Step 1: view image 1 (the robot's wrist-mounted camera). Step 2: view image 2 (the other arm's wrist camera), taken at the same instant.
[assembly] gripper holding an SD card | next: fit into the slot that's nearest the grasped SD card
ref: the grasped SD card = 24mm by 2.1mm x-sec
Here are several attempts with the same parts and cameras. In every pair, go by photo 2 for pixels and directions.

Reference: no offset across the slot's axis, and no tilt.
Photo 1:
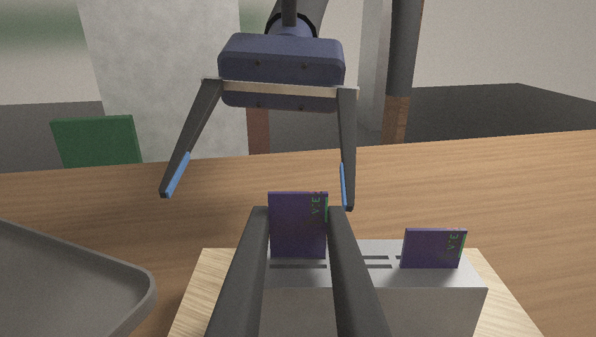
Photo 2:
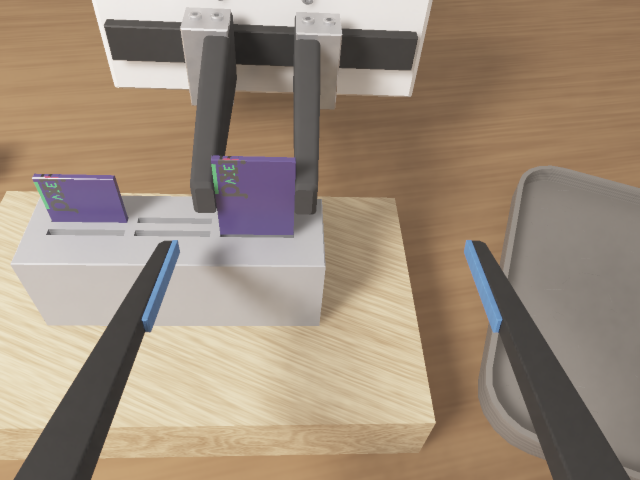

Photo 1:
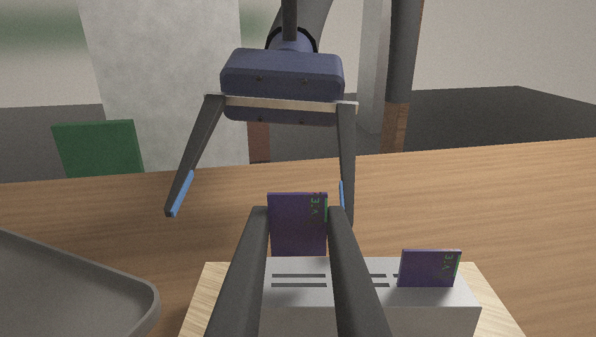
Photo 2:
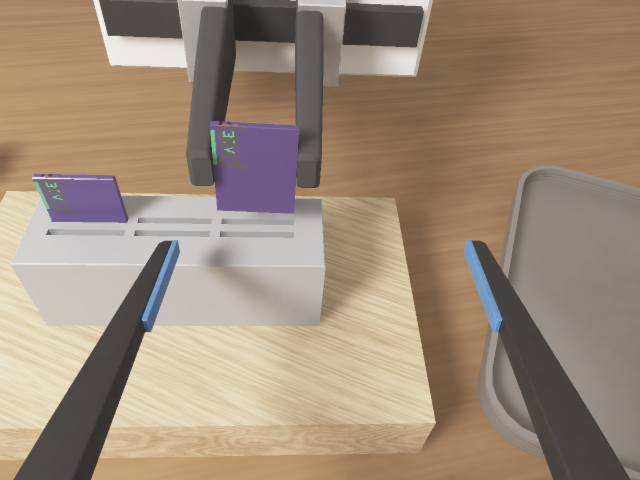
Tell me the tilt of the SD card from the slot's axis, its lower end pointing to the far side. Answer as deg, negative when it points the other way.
-2
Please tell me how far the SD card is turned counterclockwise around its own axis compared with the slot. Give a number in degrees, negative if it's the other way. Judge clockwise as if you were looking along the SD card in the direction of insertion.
-1
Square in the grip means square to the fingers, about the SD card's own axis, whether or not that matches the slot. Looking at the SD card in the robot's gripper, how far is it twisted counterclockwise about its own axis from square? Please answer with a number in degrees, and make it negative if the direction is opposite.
-1
